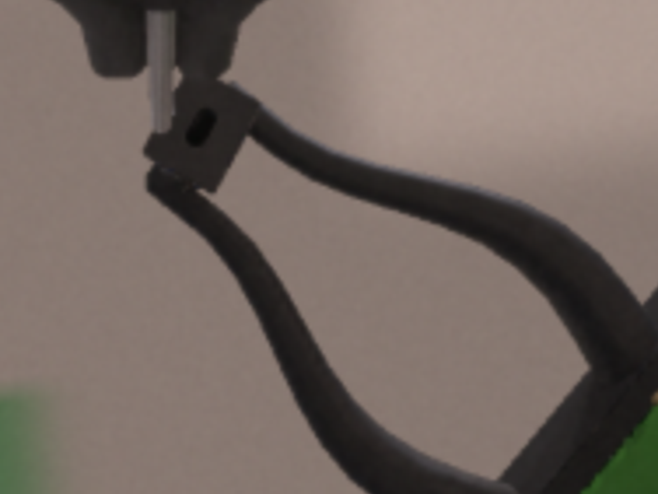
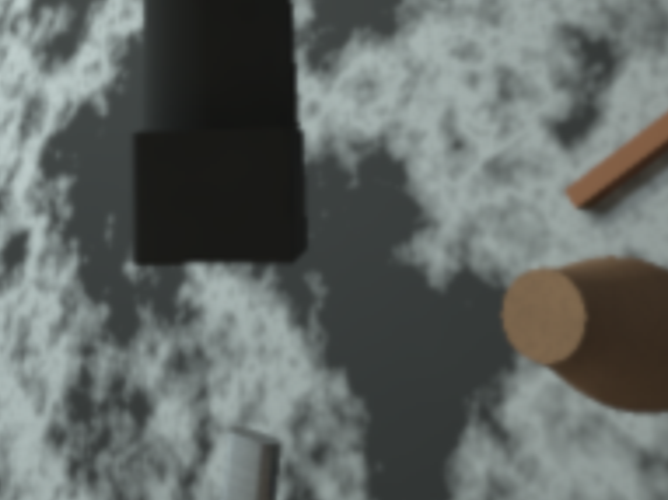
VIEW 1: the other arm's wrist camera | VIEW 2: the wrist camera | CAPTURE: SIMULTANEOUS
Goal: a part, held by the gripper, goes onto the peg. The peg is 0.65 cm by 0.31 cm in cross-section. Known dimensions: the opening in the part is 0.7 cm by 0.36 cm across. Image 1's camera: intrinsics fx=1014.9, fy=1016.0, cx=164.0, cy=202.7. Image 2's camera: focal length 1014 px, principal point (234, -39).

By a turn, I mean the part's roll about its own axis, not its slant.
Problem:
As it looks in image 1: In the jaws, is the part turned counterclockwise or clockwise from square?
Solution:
Counterclockwise
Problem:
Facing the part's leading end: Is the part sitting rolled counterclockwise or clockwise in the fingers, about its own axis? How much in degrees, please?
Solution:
10 degrees counterclockwise
